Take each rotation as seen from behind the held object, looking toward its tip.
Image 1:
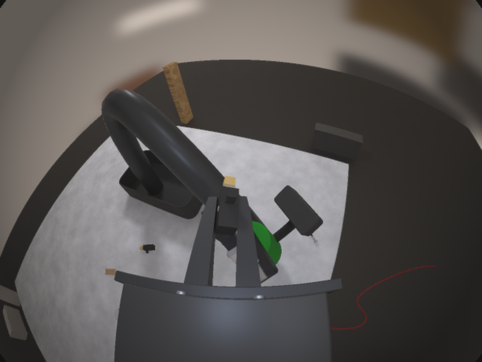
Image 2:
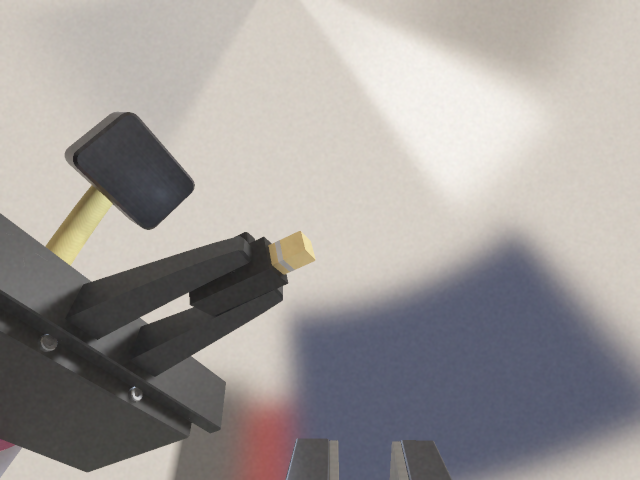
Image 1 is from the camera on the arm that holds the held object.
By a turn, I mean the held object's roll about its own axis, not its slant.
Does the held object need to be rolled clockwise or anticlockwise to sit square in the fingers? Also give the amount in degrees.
anticlockwise, 16 deg
